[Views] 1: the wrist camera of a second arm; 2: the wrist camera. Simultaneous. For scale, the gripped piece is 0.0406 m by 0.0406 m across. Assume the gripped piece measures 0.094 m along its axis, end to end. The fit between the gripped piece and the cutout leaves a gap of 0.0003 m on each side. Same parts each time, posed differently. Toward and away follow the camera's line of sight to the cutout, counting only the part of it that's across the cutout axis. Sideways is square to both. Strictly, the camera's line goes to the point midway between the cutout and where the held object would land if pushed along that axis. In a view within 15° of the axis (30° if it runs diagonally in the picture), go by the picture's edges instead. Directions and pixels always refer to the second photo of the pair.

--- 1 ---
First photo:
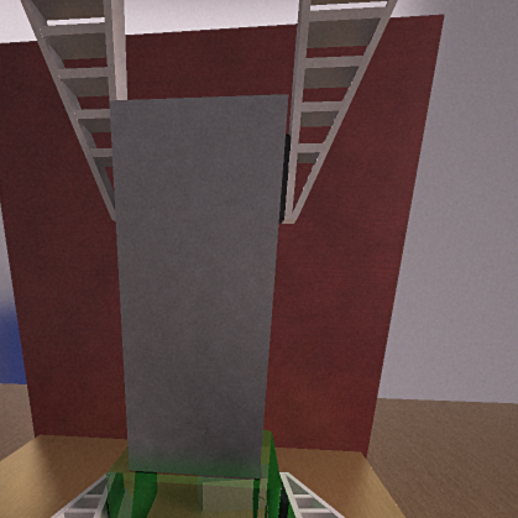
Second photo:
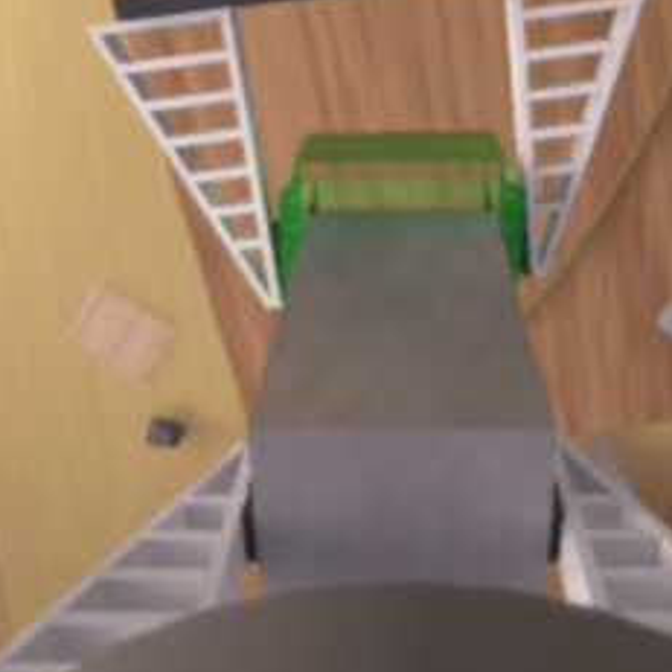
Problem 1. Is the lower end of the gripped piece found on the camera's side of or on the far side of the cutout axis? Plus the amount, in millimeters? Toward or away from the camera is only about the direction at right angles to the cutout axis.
0.0 mm
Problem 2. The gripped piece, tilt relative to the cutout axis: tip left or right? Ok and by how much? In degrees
0°
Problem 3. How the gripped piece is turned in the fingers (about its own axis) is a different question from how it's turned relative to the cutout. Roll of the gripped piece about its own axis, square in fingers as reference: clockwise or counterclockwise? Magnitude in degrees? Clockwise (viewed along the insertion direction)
0°
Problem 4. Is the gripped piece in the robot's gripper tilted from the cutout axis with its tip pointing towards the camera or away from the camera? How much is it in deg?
0°
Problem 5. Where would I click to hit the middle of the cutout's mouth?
(400, 296)
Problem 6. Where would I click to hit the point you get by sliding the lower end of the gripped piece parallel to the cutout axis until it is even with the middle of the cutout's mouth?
(400, 296)

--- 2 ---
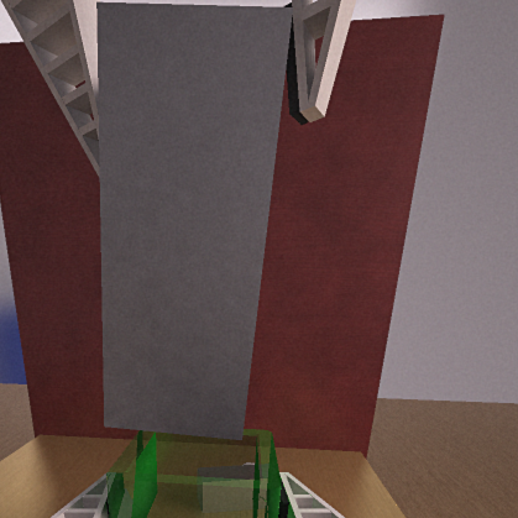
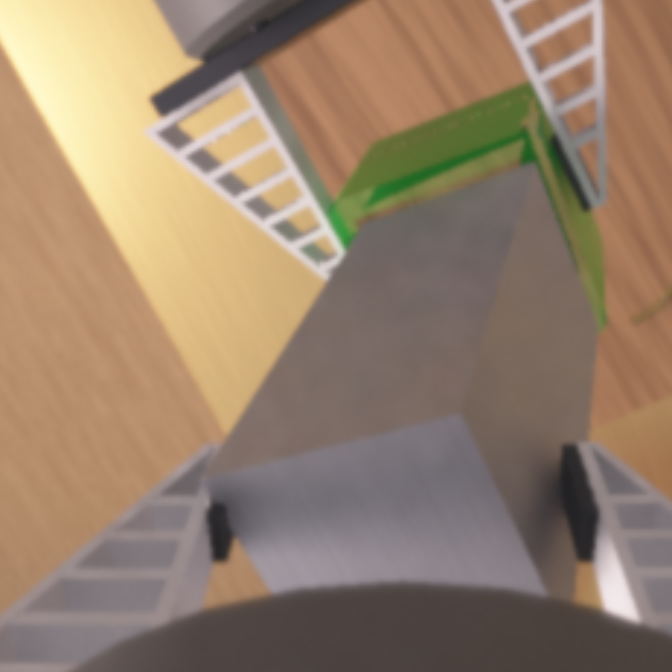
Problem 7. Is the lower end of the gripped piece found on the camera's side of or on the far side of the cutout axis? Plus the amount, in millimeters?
Camera's side, 6.1 mm
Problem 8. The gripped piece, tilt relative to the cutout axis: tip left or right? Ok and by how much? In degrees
Right, 3°
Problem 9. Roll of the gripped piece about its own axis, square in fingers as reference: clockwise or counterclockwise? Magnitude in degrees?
Counterclockwise, 24°
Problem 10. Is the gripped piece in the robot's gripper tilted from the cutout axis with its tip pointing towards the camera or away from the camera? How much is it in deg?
Towards, 2°
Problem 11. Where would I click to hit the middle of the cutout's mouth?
(467, 269)
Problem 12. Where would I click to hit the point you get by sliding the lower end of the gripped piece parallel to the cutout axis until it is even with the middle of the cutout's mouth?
(486, 249)

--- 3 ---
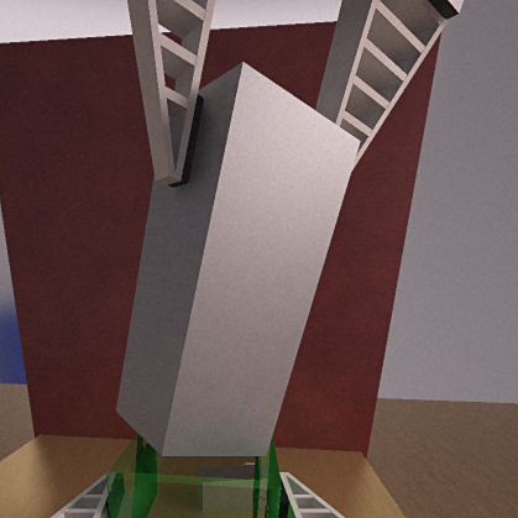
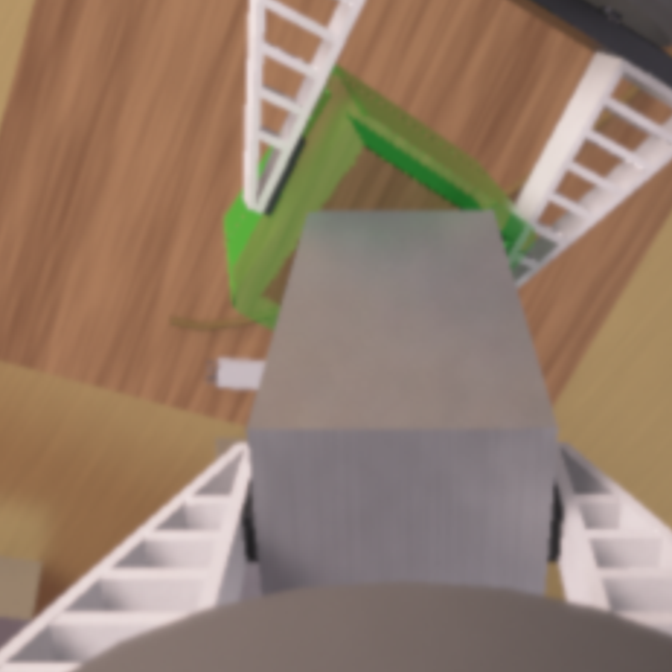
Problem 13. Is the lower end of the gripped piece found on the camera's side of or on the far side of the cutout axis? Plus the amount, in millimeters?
Far side, 5.2 mm
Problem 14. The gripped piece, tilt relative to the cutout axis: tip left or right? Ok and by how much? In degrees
Right, 9°
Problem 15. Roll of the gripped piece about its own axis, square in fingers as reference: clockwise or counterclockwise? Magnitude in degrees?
0°
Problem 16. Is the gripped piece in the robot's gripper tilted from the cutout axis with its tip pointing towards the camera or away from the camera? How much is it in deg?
Away, 8°
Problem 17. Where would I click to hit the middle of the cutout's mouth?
(386, 268)
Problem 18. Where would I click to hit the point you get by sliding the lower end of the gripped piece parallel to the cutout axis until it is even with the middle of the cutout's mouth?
(396, 286)

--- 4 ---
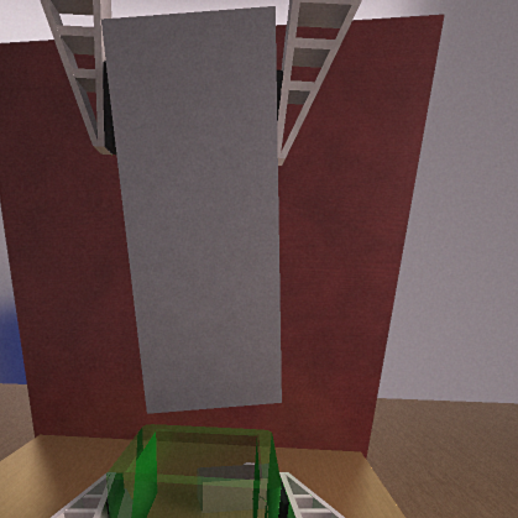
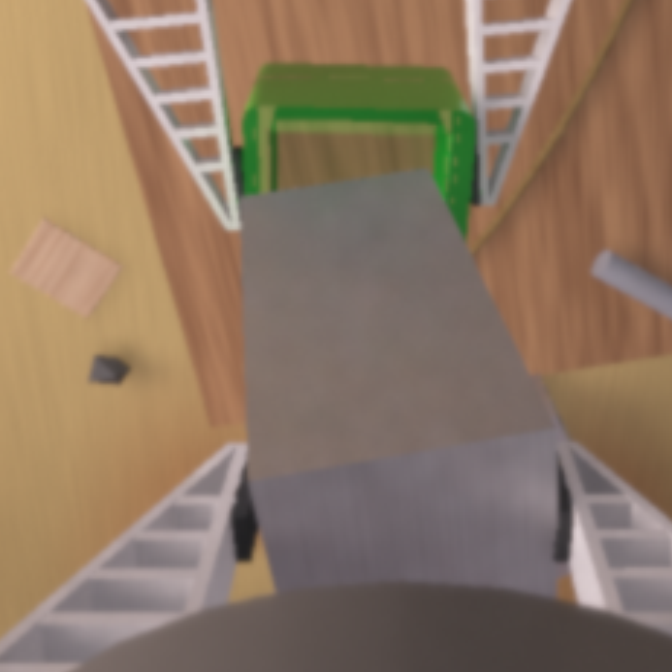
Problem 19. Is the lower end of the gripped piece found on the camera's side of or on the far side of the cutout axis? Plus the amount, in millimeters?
Far side, 3.9 mm
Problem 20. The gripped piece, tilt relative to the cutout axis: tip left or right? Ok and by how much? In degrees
Left, 5°
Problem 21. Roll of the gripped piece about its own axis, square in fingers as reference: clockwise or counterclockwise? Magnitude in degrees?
Counterclockwise, 5°
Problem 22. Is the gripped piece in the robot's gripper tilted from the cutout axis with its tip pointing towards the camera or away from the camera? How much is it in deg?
Towards, 4°
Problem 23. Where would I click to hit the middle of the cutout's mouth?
(357, 220)
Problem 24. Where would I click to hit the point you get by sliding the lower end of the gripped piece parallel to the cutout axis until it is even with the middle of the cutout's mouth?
(345, 236)

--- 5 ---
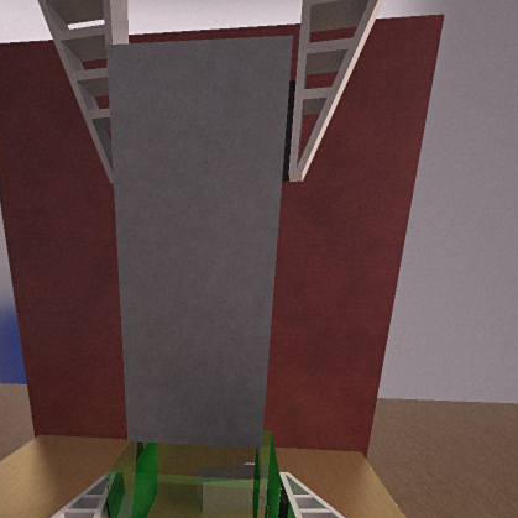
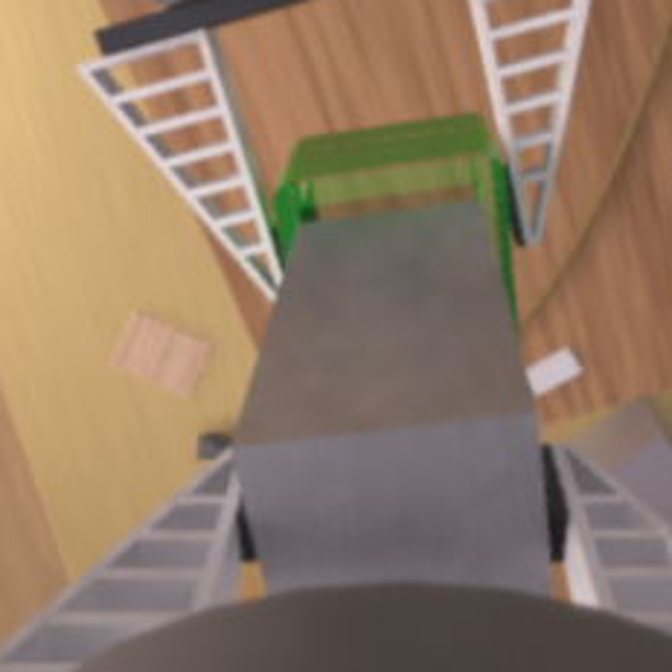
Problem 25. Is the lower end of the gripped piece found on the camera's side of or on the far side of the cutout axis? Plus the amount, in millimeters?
Camera's side, 0.1 mm
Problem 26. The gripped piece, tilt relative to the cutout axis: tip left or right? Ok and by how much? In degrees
0°
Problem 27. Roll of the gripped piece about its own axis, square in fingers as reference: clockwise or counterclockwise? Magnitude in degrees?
Counterclockwise, 8°
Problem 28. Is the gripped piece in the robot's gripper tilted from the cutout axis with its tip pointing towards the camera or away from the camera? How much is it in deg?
0°
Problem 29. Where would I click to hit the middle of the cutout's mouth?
(401, 280)
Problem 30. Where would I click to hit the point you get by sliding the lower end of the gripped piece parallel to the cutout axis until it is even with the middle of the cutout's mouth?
(401, 280)

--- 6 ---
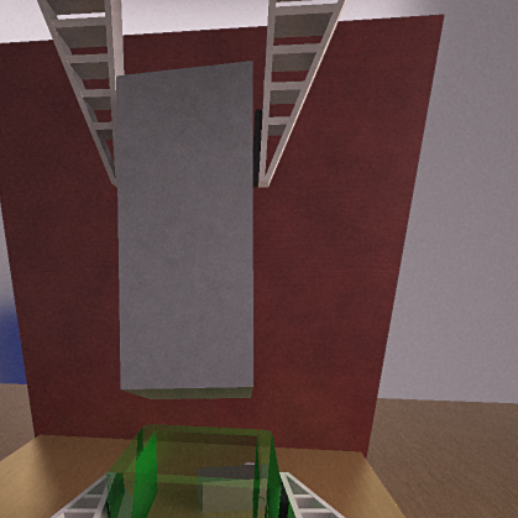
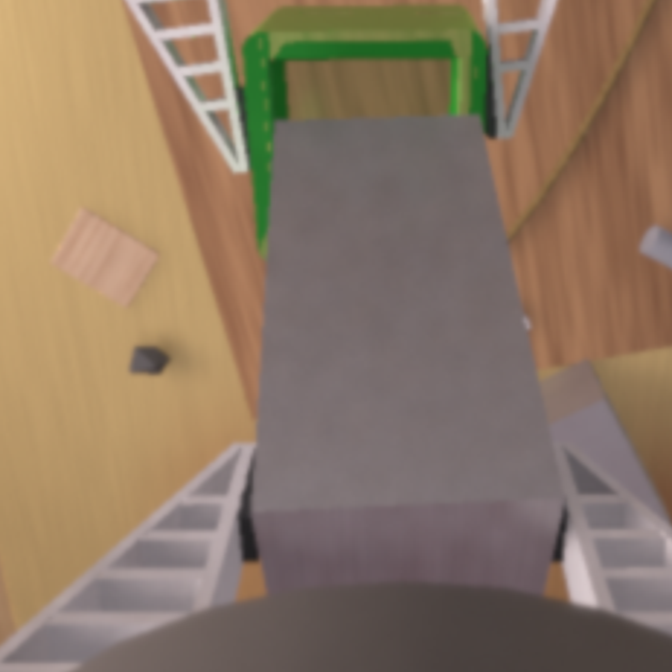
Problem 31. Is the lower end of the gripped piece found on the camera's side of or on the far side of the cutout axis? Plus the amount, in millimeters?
Far side, 5.1 mm
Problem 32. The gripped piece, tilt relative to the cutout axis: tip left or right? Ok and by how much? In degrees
Left, 5°
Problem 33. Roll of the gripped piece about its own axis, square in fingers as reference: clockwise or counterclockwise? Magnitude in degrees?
Clockwise, 1°
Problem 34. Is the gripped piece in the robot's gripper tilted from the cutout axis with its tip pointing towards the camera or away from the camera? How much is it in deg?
Towards, 18°
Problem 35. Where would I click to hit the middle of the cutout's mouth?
(366, 153)
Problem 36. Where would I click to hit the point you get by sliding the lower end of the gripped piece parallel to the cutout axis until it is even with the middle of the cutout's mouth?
(380, 176)
